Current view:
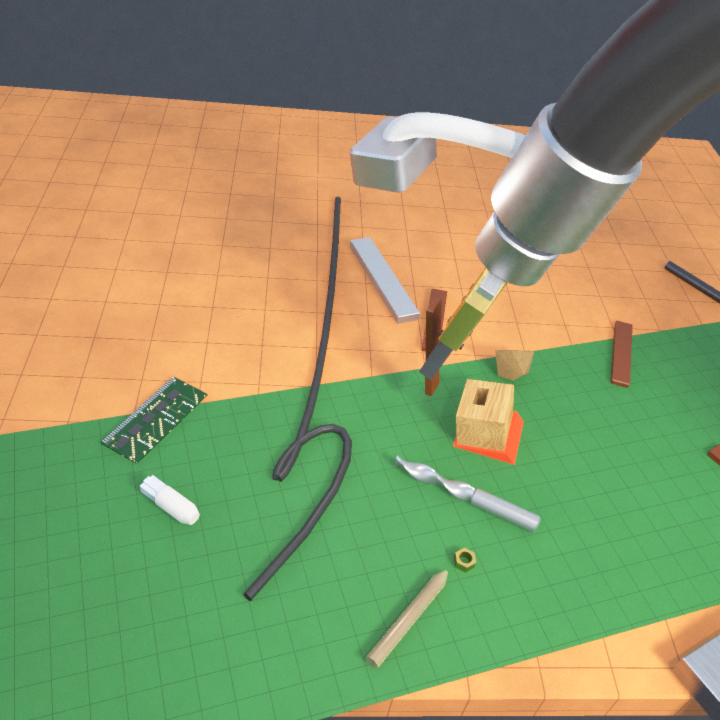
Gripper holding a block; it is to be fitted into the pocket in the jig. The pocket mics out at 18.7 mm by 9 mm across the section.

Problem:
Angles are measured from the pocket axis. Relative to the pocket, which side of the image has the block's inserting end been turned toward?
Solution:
Left

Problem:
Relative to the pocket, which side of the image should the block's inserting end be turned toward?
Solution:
Right

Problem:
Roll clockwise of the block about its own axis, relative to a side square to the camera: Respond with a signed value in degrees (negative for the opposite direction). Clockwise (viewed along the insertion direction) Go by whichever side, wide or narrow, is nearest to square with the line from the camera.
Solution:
23

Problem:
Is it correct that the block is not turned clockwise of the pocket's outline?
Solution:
No

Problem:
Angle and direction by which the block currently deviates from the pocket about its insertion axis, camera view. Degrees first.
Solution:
11° clockwise

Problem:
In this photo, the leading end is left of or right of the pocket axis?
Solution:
left

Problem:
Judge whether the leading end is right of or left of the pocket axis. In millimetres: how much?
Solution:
left, 36.5 mm

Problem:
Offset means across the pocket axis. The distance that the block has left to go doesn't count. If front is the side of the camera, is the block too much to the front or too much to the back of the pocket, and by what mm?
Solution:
Too much to the back, 7.8 mm.

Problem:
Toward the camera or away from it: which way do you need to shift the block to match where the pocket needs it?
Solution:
Toward
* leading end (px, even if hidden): [432, 389]
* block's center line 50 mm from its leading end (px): [433, 340]
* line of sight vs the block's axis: 46°
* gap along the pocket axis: 0.3 mm
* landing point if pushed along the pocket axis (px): [432, 390]
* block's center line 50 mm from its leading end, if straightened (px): [429, 339]
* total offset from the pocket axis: 37.3 mm
